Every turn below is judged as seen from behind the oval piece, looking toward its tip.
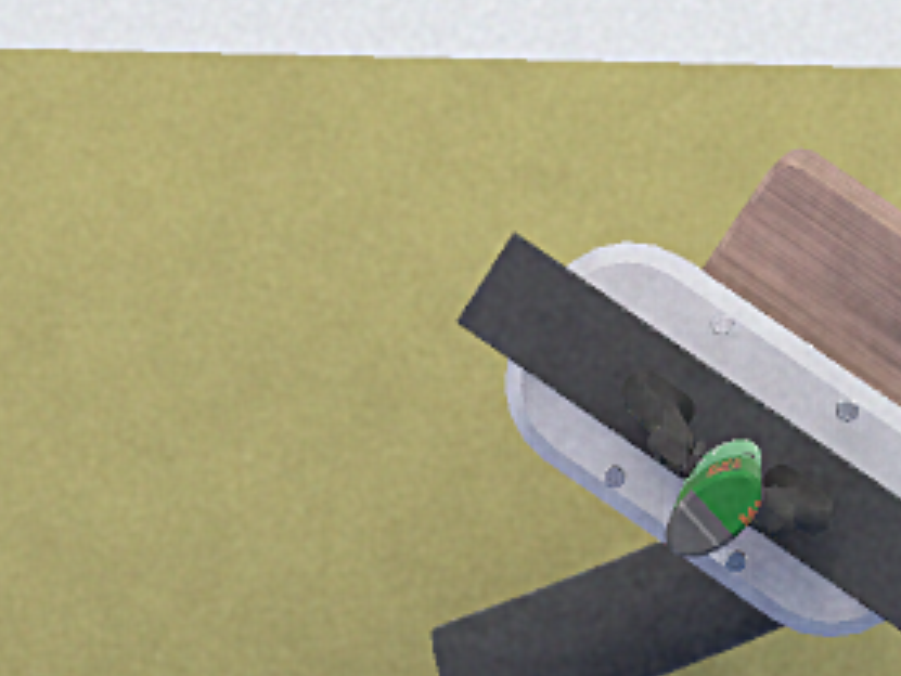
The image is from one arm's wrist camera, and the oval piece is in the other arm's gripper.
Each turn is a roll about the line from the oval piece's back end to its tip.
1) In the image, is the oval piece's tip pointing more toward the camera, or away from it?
Toward
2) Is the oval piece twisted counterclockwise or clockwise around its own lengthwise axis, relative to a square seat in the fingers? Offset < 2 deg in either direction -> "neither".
Counterclockwise
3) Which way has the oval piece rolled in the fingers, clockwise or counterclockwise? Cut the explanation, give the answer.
Counterclockwise
